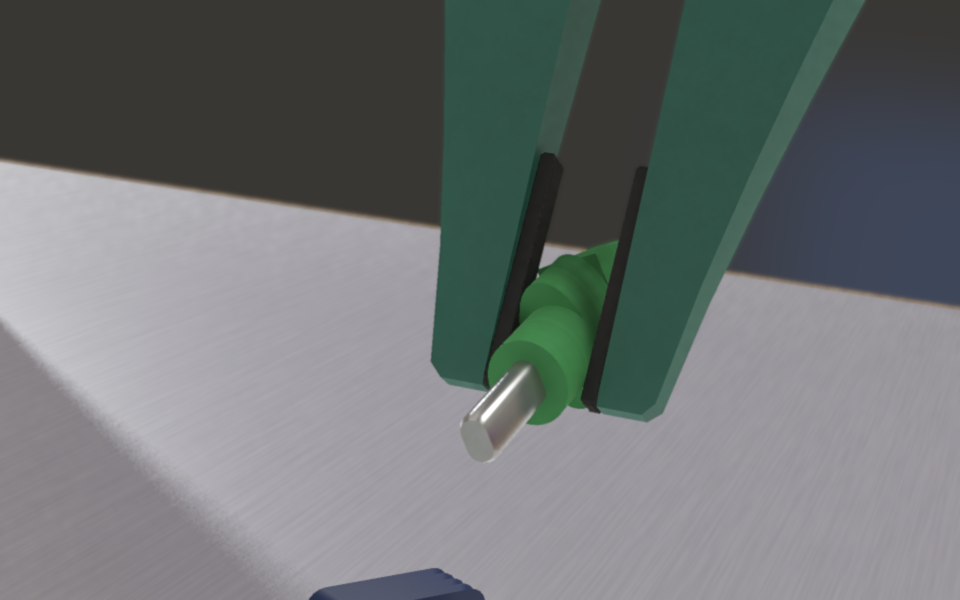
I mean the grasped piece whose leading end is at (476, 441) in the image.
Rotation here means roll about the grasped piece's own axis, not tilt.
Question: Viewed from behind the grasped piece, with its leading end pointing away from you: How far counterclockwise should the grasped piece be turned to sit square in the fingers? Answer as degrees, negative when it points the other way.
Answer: 25
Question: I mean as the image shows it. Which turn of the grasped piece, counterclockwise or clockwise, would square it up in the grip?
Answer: clockwise
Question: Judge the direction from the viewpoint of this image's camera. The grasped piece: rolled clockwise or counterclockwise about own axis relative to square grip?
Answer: counterclockwise
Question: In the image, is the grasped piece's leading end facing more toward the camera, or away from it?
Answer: toward
